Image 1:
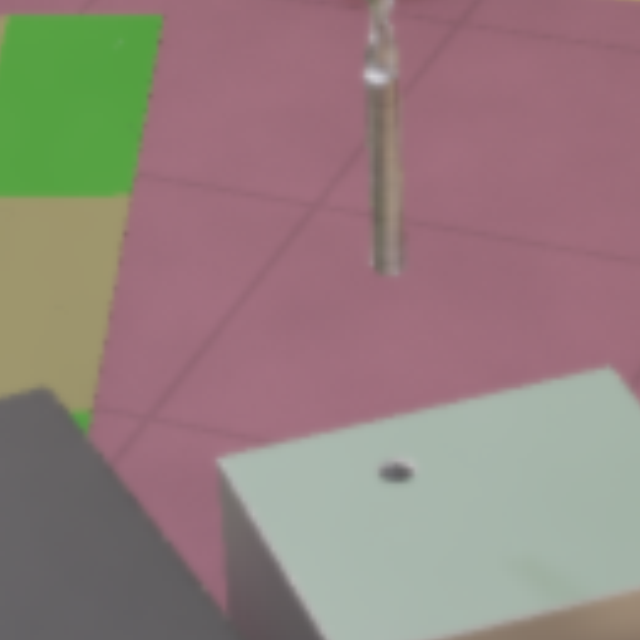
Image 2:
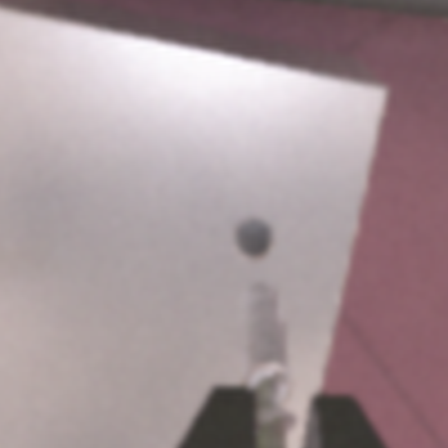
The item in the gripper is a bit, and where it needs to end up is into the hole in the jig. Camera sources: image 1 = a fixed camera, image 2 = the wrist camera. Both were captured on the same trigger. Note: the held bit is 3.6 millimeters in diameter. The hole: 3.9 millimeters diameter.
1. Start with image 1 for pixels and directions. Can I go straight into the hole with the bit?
Yes. It's lined up and straight, so slide it straight in.
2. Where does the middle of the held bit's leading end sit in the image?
(389, 269)
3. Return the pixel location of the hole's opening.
(396, 470)
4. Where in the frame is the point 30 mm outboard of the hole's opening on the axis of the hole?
(387, 239)
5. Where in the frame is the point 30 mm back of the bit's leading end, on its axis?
(380, 21)
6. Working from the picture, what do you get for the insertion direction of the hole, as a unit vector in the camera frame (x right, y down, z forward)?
[0.05, 0.83, 0.55]
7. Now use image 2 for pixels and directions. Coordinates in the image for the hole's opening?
(253, 239)
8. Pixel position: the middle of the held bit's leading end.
(259, 302)
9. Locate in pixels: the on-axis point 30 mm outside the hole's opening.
(260, 312)
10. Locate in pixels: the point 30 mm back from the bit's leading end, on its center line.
(270, 413)
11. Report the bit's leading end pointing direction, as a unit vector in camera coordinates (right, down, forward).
[-0.03, -0.36, 0.93]
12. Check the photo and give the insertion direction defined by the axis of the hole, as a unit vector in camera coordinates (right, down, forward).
[-0.03, -0.36, 0.93]
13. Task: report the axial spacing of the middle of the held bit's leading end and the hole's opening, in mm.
26.1 mm
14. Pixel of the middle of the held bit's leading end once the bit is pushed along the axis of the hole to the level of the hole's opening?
(253, 240)
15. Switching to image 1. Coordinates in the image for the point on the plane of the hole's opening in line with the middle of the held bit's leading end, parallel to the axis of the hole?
(397, 470)
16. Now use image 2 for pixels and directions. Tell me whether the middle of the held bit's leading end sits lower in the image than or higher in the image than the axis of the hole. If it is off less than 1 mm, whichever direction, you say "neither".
neither
